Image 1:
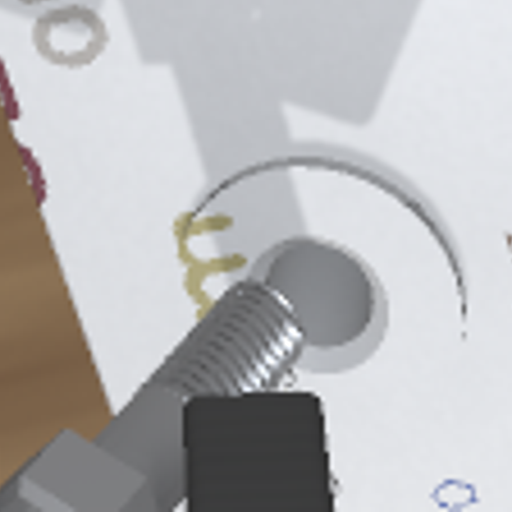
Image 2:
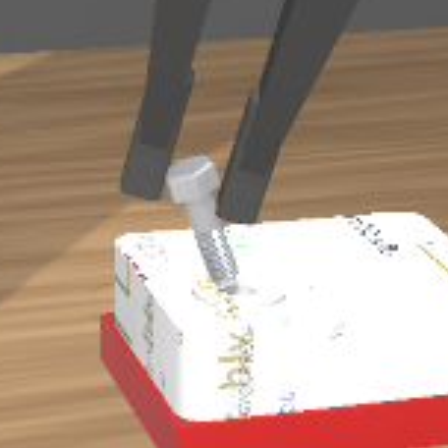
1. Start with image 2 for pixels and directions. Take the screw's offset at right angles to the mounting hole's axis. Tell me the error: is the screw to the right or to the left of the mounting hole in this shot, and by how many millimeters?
To the left, 2.9 millimeters

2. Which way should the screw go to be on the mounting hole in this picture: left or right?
right

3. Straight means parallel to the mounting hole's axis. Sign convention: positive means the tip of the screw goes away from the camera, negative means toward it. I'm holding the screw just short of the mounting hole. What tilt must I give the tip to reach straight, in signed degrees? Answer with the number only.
-5

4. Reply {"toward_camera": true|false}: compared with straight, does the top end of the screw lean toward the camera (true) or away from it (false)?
{"toward_camera": true}

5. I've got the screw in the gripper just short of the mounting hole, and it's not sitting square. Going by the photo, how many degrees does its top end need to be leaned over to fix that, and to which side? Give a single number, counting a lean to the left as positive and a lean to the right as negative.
-19°

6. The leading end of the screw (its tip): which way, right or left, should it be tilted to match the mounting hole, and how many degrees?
Left, 19°

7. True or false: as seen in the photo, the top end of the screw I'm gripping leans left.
True
